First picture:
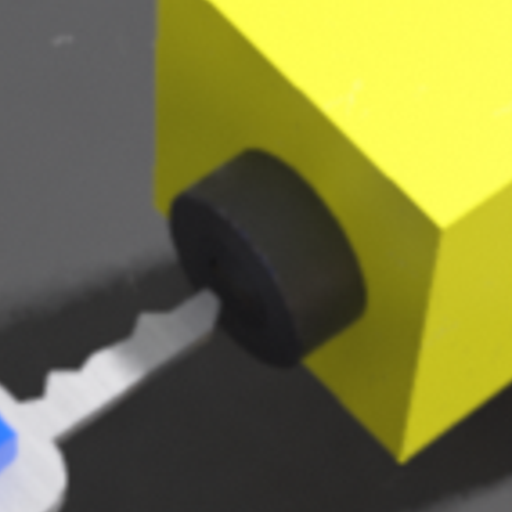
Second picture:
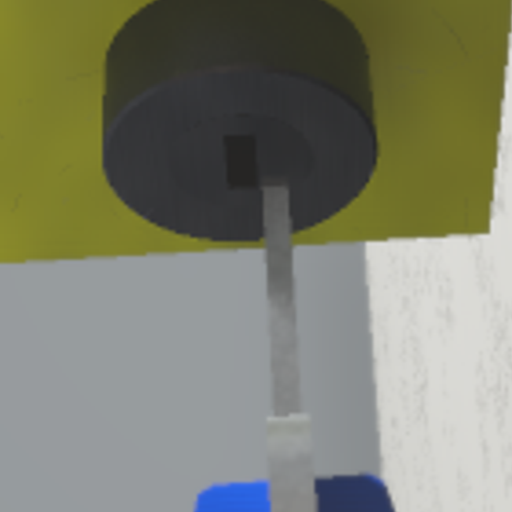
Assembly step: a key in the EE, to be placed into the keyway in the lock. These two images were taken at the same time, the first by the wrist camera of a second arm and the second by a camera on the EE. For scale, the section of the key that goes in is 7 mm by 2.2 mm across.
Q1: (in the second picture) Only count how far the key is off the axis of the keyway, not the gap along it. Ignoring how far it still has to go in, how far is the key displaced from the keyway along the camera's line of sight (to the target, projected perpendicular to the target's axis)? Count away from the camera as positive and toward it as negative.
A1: +0.9 mm
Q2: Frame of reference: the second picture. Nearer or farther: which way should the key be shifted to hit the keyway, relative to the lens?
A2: Nearer
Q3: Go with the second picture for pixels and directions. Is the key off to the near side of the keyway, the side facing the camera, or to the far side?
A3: far
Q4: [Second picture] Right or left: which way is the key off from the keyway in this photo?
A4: It's off to the right.
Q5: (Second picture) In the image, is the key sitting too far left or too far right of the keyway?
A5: Right
